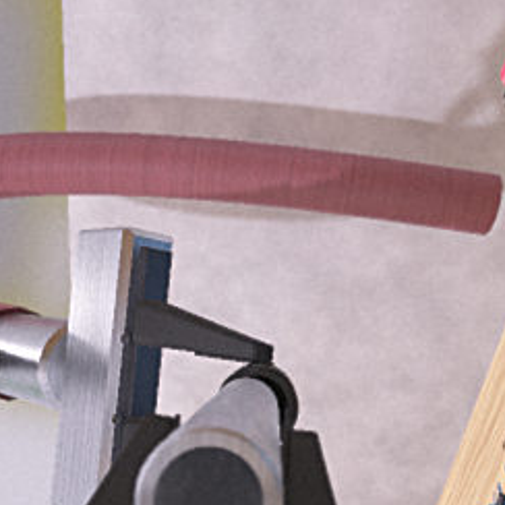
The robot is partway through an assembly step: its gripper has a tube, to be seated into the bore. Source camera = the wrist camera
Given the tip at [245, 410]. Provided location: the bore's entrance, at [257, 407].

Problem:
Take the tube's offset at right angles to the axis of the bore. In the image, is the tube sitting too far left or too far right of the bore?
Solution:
Left

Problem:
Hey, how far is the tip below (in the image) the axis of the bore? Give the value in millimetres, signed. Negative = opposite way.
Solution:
+0.1

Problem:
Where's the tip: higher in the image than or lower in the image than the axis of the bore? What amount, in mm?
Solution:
Lower, 0.1 mm
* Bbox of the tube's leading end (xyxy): [213, 378, 277, 442]

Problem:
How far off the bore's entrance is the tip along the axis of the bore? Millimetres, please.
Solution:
Can't tell exactly when looking along the axis: probably 2 to 25 mm. A look from the side would settle it.
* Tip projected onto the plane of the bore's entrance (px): [246, 407]
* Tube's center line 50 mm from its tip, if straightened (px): [237, 431]
